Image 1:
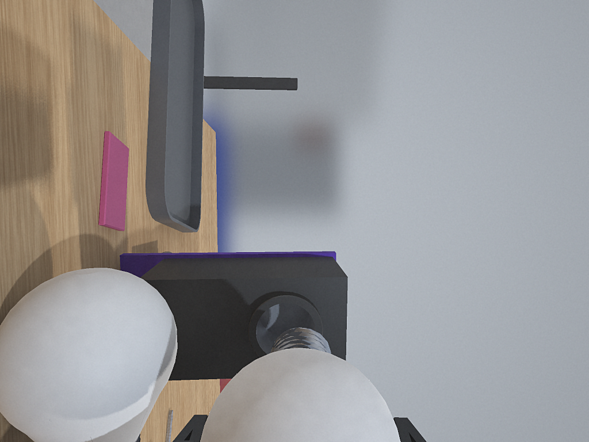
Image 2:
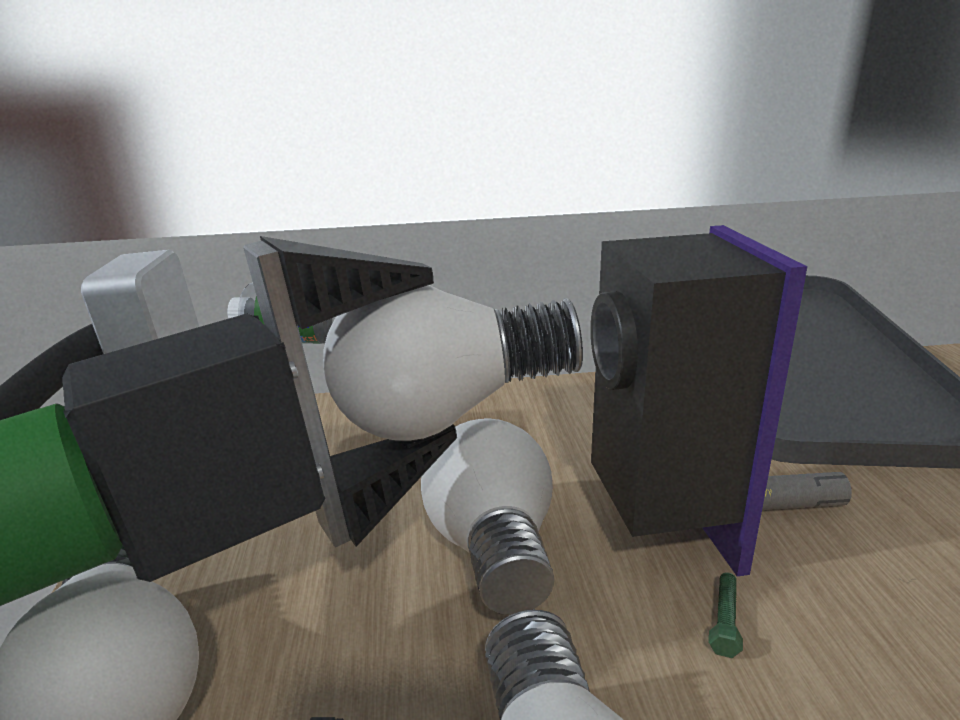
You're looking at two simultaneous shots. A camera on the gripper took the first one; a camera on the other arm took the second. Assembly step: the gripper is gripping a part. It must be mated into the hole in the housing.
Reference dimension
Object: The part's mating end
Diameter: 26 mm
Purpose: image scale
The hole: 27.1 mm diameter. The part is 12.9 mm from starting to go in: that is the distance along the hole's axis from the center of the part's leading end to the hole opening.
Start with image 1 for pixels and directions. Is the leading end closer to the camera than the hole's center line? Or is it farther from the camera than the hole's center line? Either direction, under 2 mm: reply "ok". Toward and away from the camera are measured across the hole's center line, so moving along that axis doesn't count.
Farther
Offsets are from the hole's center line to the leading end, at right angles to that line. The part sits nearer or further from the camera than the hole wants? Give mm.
Further, 5.5 mm.
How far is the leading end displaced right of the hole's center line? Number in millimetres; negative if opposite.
5.1
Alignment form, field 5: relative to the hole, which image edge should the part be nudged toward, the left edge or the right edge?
Left edge
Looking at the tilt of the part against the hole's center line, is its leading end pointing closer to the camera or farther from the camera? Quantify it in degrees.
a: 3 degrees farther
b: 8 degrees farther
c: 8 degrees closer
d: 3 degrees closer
a
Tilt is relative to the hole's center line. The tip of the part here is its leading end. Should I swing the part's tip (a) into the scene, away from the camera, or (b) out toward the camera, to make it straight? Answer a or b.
b
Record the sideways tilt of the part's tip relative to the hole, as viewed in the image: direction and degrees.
Right, 4°
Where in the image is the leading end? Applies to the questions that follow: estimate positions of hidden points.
(300, 355)
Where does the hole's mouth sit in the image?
(285, 331)
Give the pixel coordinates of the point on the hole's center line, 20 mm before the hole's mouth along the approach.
(287, 353)
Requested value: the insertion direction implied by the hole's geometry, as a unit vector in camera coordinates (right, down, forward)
[-0.06, -0.13, 0.99]
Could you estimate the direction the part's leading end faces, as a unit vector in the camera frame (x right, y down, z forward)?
[0.02, -0.08, 1.00]
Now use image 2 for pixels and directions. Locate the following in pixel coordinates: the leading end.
(573, 335)
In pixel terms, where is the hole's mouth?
(605, 341)
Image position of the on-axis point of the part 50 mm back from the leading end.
(426, 357)
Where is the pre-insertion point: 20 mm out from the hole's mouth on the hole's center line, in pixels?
(549, 346)
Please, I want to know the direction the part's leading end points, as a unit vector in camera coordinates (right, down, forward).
[0.99, -0.15, 0.05]
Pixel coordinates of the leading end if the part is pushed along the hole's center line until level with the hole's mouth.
(610, 331)
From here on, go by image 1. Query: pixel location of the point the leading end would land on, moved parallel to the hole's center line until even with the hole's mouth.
(298, 341)
